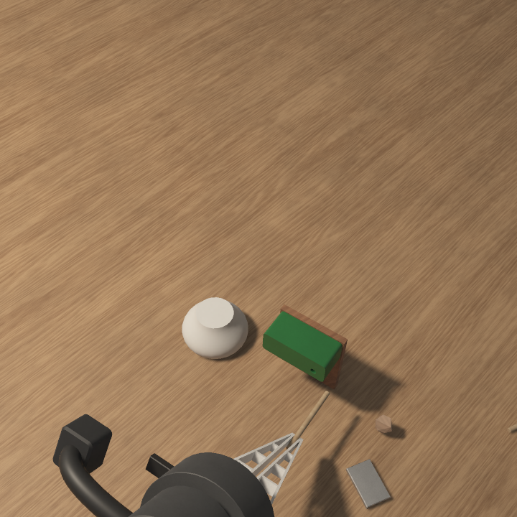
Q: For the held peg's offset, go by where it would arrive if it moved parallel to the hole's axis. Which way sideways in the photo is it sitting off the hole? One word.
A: right
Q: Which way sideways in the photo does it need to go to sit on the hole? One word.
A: left
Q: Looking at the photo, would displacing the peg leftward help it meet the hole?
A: Yes
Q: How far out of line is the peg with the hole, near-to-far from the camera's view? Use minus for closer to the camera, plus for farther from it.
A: +14.4 mm
